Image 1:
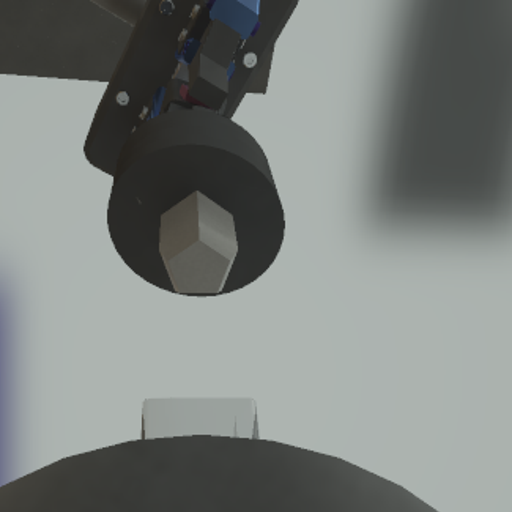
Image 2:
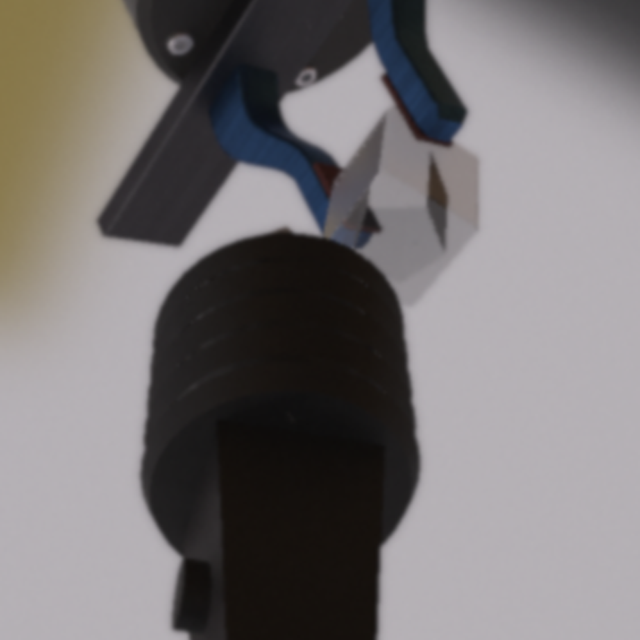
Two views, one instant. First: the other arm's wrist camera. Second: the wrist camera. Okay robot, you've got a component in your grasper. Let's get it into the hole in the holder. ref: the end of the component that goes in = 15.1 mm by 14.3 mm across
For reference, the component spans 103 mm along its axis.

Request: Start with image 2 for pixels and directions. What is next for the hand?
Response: Tilt the component's rear end 8° left and 4° toward the camera, pivoting on its tip. Roll it 18° clockwise, as seen from its rear end. Move the component 18.0 mm right and 7.9 mm away from the camera. Then guide it straight in.

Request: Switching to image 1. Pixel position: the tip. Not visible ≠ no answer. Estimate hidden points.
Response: (199, 269)

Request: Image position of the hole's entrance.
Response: (198, 431)

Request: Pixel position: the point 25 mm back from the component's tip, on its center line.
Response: (196, 215)

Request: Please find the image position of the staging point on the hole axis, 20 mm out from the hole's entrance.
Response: (196, 356)

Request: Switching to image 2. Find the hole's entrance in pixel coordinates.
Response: (397, 242)

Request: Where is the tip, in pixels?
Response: (277, 259)

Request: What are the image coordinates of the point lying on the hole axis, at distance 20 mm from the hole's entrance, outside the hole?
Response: (390, 311)

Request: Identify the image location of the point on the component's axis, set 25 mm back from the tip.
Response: (278, 372)

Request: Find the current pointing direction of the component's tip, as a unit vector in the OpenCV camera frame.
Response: [-0.01, -0.71, 0.71]

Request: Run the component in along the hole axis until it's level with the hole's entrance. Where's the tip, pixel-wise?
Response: (295, 182)

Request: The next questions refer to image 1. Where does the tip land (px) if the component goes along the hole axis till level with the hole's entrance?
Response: (202, 354)
